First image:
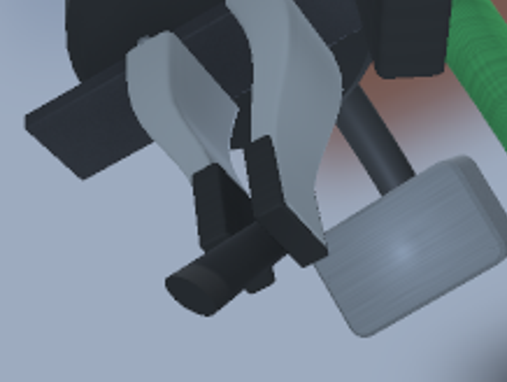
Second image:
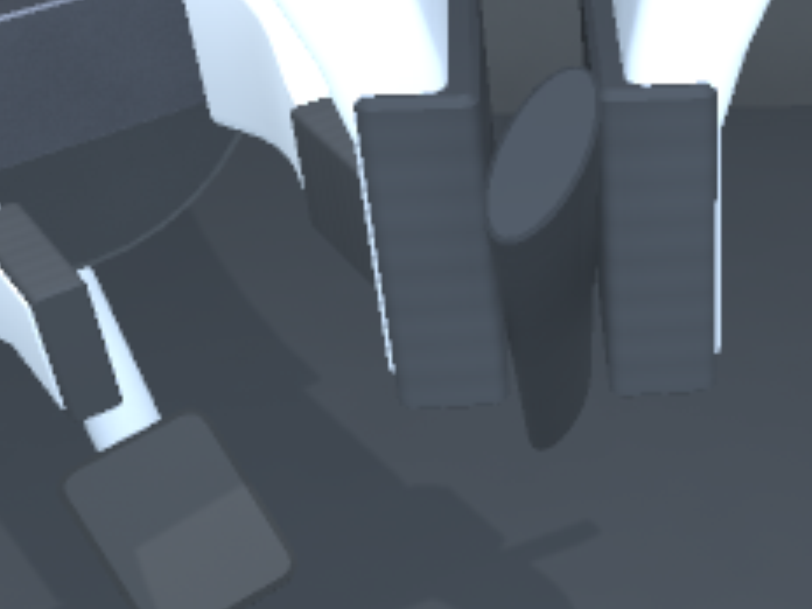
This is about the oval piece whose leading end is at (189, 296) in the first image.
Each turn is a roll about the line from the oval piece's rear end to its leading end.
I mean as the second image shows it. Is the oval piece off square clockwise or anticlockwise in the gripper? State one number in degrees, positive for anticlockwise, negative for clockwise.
-29.4

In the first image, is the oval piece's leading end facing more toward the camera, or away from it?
Toward
